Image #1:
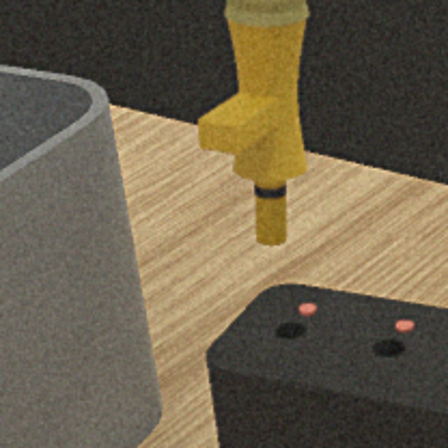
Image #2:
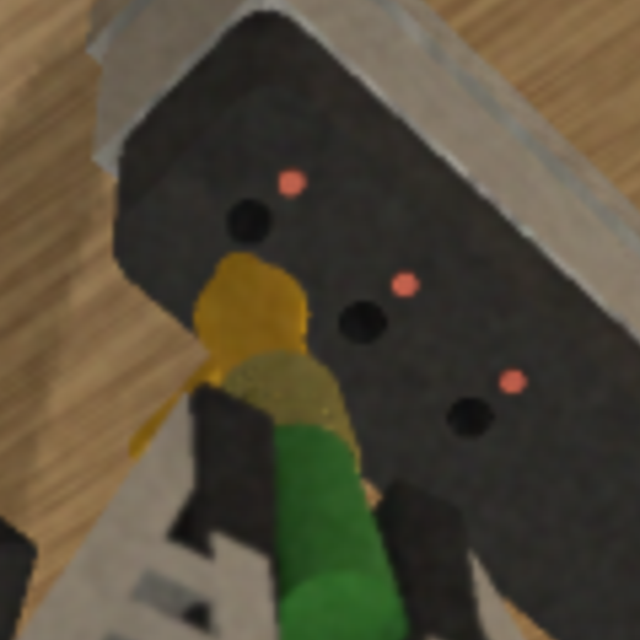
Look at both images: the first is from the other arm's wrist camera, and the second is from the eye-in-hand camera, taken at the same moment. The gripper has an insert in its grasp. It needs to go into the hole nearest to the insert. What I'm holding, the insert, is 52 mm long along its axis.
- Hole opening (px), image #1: (290, 330)
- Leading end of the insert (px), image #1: (271, 239)
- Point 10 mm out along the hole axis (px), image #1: (282, 252)
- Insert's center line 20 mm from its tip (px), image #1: (267, 54)
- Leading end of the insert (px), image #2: (239, 273)
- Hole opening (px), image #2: (249, 222)
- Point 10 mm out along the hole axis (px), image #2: (252, 273)
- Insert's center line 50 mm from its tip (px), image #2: (332, 610)
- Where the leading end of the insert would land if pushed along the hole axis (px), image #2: (236, 214)
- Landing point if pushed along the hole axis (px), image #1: (280, 329)
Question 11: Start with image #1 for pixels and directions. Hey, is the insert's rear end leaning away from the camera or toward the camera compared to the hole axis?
Away
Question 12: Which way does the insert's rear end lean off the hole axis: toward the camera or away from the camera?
Away
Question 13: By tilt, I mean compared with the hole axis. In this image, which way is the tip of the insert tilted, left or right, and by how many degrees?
Left, 4 degrees
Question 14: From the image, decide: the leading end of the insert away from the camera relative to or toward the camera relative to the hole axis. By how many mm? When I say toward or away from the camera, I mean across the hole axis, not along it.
Away, 0.4 mm
